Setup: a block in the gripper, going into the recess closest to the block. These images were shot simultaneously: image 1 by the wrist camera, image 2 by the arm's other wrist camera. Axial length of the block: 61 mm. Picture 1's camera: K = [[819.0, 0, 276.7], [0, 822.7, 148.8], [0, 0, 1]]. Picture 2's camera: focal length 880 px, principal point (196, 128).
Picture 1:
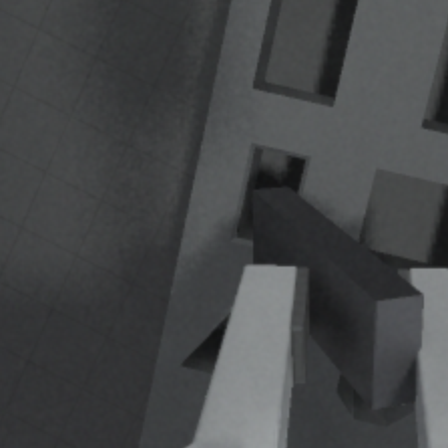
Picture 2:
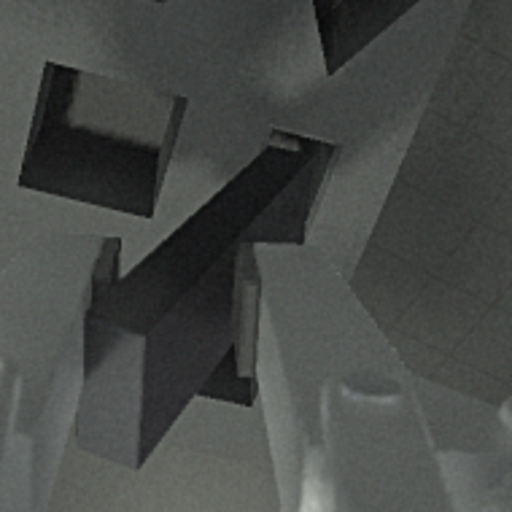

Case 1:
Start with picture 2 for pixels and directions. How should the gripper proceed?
Swing the block's back end 22° right and 12° away from the camera, pivoting on its leading end. Twist it 13° clockwise, as seen from its back end. Shift the block 4 mm away from the camera. Then slide it straight in.
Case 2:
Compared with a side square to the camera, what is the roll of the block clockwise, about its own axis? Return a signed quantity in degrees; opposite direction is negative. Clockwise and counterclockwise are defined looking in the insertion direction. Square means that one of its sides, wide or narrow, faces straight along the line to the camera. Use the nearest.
-32
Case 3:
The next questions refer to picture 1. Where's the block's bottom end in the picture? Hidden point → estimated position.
(270, 226)
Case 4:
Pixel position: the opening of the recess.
(269, 199)
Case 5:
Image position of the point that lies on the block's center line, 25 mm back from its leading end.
(311, 267)
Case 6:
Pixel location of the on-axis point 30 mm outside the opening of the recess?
(254, 230)
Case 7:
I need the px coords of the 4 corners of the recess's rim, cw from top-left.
(254, 147), (305, 159), (285, 250), (234, 238)
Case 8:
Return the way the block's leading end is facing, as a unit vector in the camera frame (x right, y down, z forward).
[-0.32, -0.22, 0.92]
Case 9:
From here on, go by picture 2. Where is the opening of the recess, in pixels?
(285, 190)
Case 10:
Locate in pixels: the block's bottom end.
(286, 197)
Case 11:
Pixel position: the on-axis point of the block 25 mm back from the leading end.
(231, 258)
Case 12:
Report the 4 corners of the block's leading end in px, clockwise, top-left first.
(269, 144), (315, 154), (303, 249), (260, 238)
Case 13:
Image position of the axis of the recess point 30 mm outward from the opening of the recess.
(302, 288)
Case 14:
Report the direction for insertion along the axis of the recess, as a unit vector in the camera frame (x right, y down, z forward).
[0.01, -0.43, 0.90]
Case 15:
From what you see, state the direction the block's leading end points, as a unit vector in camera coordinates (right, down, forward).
[0.41, -0.29, 0.87]
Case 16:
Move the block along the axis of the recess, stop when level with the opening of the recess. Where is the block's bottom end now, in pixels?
(282, 170)
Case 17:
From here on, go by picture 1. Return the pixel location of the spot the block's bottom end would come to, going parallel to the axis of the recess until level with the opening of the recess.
(274, 216)
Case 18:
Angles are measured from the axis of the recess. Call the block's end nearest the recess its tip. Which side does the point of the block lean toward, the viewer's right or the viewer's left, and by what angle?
The viewer's left, 24°
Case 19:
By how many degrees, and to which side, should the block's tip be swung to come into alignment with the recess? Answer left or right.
24 degrees, right
